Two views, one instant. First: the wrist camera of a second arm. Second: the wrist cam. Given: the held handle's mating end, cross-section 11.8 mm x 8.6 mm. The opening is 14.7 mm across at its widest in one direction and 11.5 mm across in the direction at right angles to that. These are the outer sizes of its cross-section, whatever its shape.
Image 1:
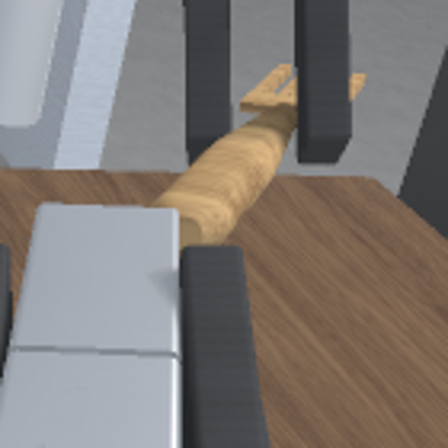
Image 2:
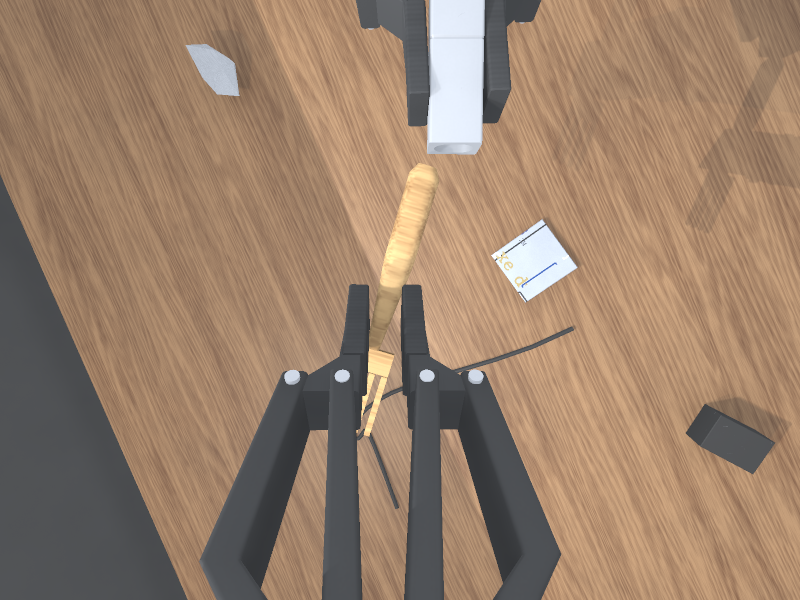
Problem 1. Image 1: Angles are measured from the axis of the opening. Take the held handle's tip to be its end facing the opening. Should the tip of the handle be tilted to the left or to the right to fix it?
The tip should be tilted to the right.
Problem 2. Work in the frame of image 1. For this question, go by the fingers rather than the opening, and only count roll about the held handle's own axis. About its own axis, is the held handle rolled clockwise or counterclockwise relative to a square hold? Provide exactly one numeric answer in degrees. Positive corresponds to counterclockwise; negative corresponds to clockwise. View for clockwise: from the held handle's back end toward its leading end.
4
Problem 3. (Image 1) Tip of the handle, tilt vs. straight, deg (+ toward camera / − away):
8°
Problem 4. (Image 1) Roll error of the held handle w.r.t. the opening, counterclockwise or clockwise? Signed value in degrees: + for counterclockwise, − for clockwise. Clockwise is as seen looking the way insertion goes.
0
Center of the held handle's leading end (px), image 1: (178, 232)
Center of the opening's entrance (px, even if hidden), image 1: (107, 258)
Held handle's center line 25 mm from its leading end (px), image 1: (222, 184)
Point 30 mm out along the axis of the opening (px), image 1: (116, 167)
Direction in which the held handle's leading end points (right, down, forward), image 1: [-0.30, 0.31, -0.90]
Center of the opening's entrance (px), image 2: (453, 148)
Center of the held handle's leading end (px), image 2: (427, 165)
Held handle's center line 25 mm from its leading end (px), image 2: (408, 230)
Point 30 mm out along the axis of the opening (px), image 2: (452, 228)
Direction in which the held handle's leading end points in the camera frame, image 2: [0.29, -0.94, -0.19]
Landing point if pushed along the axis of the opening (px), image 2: (427, 147)
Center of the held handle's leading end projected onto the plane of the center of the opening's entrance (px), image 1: (178, 255)
